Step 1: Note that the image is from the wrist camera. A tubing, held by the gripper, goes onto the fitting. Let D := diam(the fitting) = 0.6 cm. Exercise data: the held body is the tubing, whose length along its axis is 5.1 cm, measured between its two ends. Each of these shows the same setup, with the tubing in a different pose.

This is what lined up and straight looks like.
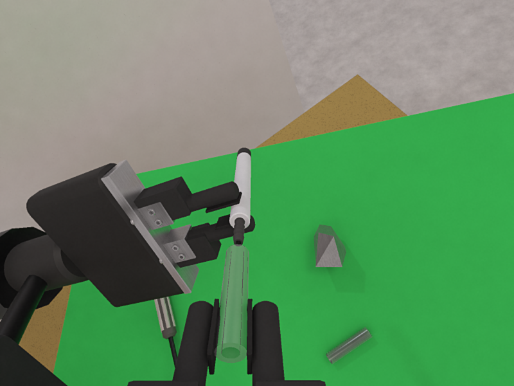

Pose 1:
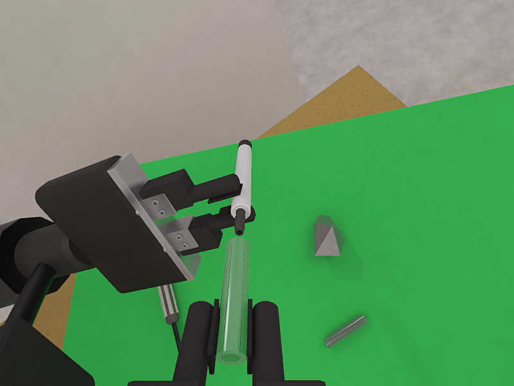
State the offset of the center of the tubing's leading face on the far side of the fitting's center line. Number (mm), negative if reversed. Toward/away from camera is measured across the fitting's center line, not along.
-5.8

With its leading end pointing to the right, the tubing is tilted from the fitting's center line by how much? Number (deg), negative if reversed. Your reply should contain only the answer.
0
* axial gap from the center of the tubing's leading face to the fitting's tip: 16.6 mm

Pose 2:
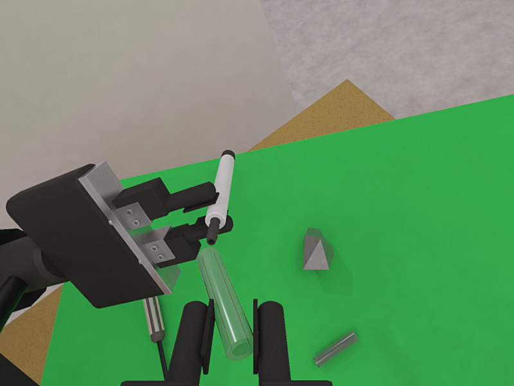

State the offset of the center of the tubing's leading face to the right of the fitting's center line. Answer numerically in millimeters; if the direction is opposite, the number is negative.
-0.1

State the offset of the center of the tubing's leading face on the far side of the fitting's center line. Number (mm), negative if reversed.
0.1

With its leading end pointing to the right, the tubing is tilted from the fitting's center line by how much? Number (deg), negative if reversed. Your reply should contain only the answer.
-20
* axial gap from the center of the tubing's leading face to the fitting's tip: 11.0 mm

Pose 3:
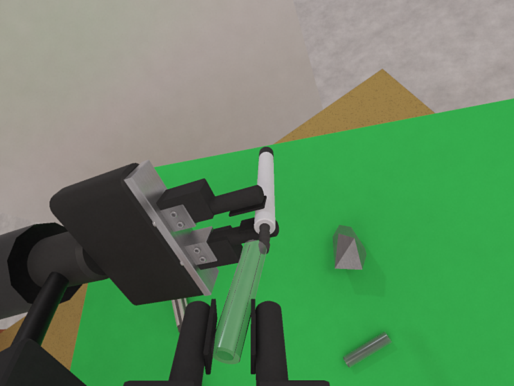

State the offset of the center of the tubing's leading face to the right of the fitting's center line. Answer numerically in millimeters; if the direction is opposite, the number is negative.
-4.2

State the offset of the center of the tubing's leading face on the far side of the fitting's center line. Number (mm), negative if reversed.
-3.9

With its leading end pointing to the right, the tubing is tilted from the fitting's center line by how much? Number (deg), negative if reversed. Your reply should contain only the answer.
10
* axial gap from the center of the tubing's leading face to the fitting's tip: 2.5 mm

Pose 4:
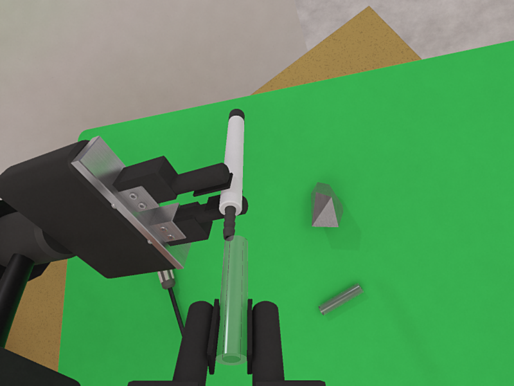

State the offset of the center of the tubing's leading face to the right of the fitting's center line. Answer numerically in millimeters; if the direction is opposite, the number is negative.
3.8

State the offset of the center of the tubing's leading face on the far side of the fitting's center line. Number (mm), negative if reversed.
2.9

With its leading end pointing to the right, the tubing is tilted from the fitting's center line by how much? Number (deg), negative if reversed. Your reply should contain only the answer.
0
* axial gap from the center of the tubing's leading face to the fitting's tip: 0.1 mm

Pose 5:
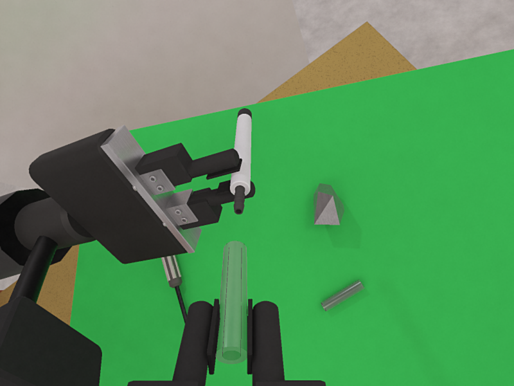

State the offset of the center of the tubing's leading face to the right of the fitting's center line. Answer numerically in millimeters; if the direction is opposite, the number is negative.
-0.5

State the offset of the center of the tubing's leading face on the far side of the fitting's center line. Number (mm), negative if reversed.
5.9

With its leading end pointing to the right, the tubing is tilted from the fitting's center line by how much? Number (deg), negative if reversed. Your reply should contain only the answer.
-1
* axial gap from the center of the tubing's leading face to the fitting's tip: 20.8 mm

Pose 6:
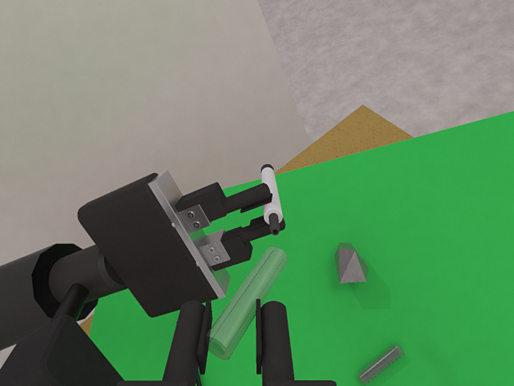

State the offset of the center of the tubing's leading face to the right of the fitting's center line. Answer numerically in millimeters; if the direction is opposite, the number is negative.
-0.6

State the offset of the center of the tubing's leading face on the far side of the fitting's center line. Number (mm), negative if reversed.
-1.4

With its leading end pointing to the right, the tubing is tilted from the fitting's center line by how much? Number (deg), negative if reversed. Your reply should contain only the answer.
29
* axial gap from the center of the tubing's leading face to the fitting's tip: 26.7 mm

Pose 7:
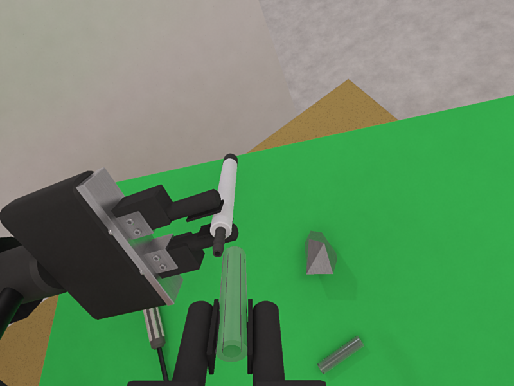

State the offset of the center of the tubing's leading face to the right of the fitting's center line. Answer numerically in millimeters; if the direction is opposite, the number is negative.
8.3

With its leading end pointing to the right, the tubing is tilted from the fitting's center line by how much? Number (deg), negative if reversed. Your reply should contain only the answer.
-1
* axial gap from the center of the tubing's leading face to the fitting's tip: 0.4 mm
